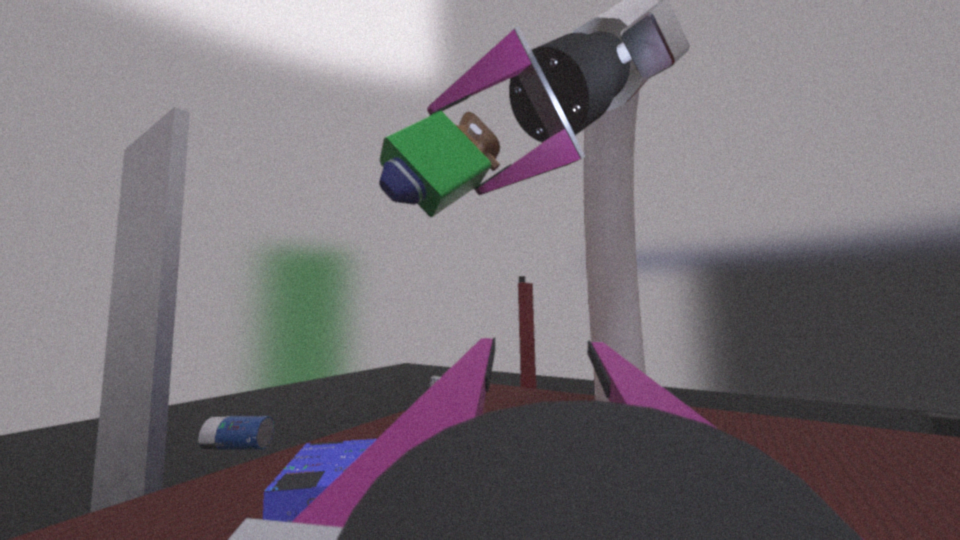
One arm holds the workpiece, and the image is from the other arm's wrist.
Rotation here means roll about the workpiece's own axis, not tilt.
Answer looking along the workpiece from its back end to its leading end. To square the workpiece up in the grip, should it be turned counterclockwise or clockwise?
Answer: Counterclockwise
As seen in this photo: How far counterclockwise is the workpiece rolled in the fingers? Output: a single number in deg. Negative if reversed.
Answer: 20
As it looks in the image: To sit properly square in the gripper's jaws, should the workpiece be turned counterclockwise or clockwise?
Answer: Clockwise
